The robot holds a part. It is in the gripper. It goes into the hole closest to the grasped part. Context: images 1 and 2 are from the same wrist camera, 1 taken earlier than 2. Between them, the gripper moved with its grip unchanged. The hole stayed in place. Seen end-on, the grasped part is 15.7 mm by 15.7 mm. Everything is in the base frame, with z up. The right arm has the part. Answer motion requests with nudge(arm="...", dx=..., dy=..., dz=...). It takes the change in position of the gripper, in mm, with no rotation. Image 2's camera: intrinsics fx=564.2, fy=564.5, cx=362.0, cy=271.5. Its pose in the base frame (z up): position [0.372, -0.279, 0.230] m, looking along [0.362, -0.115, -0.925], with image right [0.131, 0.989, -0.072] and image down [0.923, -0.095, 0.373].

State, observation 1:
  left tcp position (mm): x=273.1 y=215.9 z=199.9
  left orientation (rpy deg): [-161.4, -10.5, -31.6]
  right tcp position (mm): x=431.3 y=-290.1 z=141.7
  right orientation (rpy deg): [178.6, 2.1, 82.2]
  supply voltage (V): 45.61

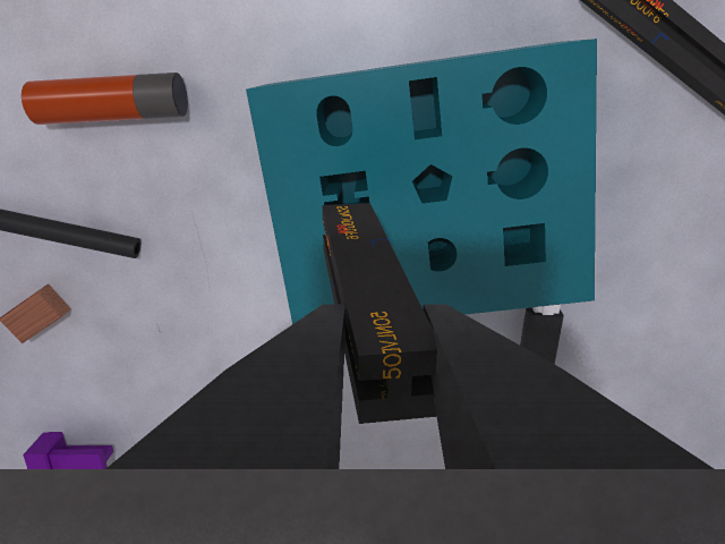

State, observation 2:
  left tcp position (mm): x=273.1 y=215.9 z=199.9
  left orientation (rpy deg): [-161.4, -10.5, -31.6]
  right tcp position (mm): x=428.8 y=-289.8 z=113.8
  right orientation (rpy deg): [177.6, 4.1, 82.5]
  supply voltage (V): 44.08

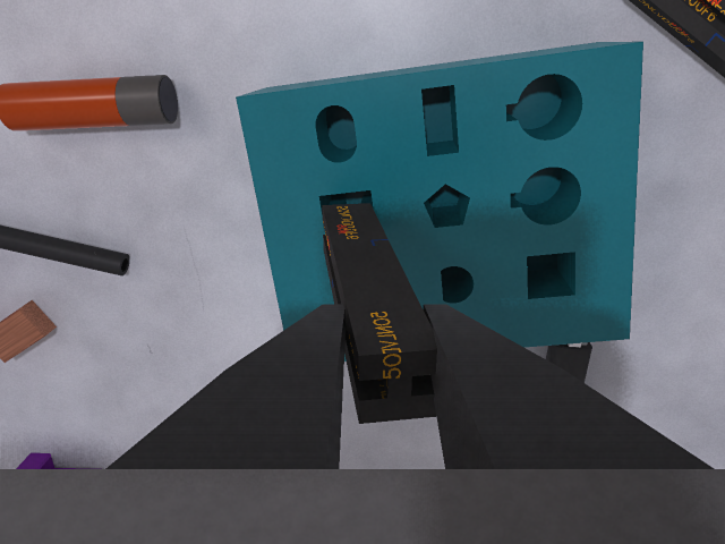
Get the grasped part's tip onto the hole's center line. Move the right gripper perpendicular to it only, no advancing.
nudge(arm="right", dx=-0.2, dy=-0.3, dz=0.0)
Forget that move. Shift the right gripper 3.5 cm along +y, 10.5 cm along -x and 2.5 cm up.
nudge(arm="right", dx=-105.0, dy=35.0, dz=25.0)
